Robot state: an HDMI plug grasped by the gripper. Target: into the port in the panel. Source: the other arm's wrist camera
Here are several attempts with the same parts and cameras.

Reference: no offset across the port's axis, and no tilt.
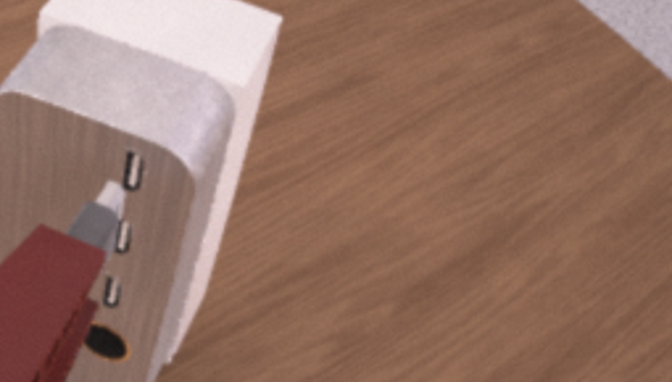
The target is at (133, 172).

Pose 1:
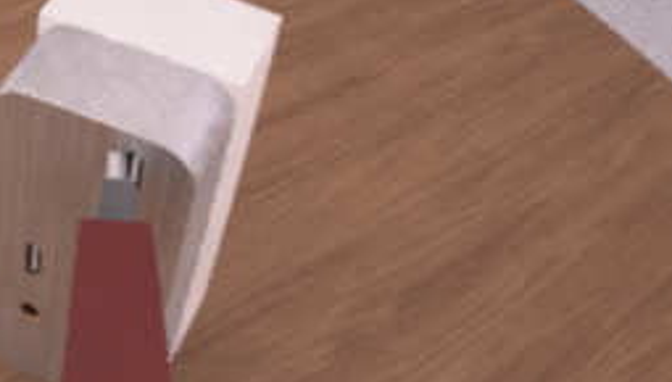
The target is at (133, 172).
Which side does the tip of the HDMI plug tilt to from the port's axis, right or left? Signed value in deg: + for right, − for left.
-24.4
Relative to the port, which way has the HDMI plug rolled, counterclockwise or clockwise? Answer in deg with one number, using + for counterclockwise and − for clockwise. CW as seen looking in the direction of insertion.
0.0

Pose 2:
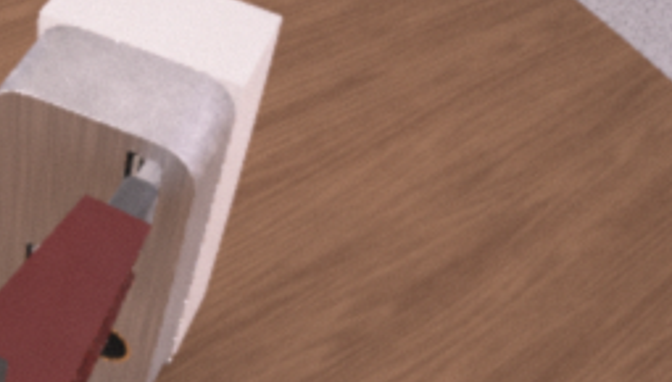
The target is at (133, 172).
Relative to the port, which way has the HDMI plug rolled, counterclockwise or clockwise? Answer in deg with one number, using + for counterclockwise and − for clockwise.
0.2

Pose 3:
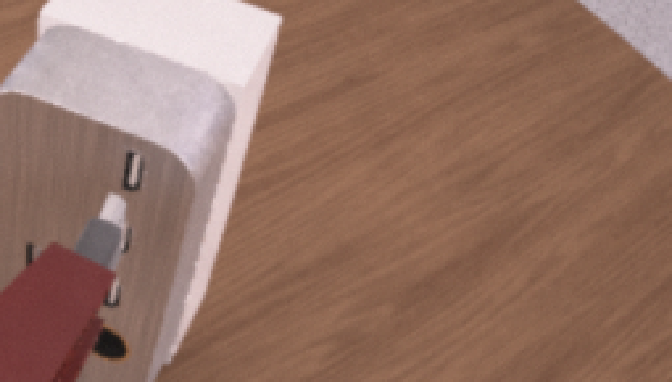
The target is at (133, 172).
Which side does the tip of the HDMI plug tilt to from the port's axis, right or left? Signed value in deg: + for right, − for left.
-5.1
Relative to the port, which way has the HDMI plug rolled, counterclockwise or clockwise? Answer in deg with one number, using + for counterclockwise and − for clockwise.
0.2

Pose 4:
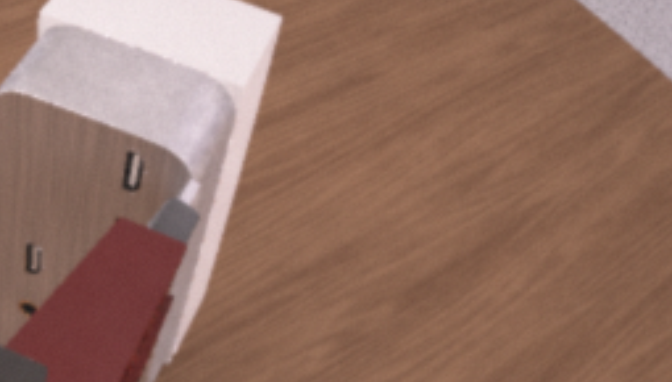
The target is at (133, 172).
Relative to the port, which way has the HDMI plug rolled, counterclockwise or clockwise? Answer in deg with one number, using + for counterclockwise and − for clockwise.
-18.0
